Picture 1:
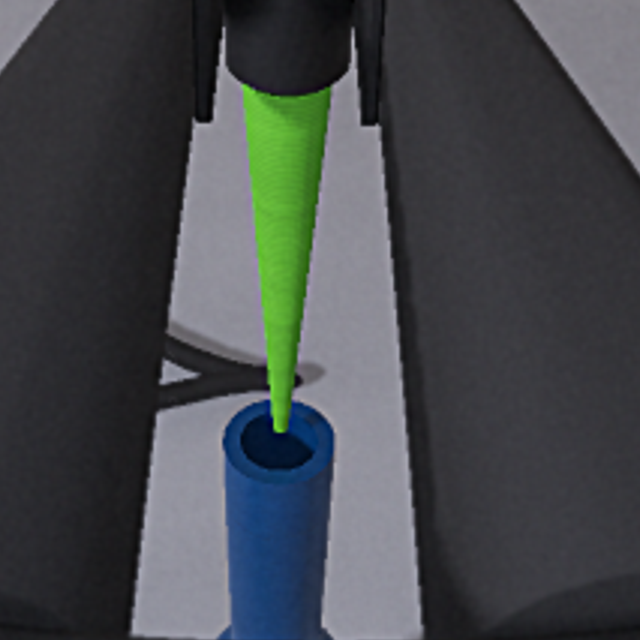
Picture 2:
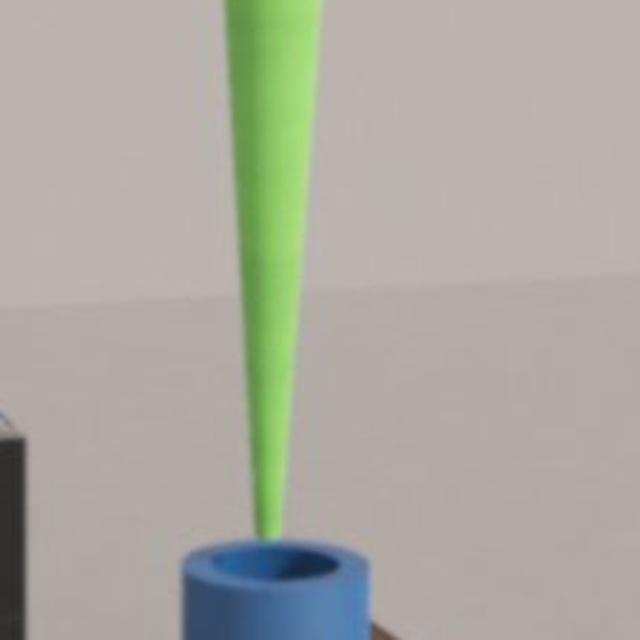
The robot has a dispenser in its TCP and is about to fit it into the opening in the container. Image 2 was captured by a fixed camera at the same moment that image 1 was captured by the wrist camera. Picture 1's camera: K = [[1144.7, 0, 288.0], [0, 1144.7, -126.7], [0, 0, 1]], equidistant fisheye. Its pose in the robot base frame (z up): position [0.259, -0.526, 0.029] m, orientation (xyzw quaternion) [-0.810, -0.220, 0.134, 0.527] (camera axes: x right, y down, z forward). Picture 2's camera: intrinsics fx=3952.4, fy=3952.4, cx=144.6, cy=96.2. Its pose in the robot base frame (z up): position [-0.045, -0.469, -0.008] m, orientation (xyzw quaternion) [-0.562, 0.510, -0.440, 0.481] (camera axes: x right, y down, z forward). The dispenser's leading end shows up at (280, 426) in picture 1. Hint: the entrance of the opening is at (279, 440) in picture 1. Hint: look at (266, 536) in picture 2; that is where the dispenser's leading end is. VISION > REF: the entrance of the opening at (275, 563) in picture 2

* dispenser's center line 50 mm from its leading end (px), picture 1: (287, 74)
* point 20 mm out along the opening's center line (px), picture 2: (278, 277)
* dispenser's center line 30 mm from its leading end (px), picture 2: (270, 103)
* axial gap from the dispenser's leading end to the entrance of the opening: 2.0 mm
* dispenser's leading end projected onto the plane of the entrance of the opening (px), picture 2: (266, 563)
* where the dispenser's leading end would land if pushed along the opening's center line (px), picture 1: (280, 436)
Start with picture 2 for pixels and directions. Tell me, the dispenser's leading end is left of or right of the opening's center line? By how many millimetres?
left, 0.6 mm
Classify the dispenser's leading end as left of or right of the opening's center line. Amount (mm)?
left, 0.6 mm
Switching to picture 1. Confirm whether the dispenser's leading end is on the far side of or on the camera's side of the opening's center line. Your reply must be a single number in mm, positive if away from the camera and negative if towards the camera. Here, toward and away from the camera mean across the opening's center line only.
+0.6
